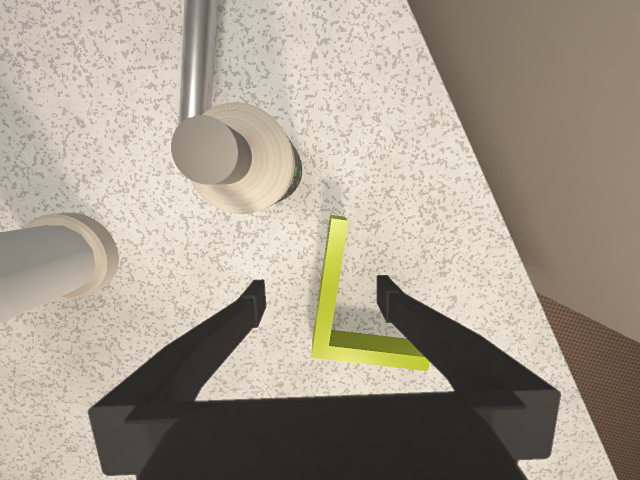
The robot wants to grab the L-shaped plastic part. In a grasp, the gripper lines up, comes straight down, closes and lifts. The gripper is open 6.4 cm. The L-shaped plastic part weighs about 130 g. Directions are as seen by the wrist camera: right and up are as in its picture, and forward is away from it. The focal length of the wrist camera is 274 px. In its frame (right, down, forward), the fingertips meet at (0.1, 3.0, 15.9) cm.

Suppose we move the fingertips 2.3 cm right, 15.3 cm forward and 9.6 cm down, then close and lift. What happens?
A finger hits the L-shaped plastic part on the way in.

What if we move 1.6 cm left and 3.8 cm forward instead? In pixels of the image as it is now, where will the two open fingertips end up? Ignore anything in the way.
(254, 283) and (343, 279)

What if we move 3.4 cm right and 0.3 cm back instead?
(324, 294) and (437, 290)
